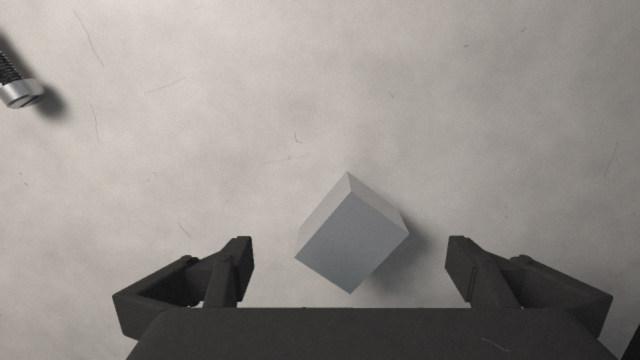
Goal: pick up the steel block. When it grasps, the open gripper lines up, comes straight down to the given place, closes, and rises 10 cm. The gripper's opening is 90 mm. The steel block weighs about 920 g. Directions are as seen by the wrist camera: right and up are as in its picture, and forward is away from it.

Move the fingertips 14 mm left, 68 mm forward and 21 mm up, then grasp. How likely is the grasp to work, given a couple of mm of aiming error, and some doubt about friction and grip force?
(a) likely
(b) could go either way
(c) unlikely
c
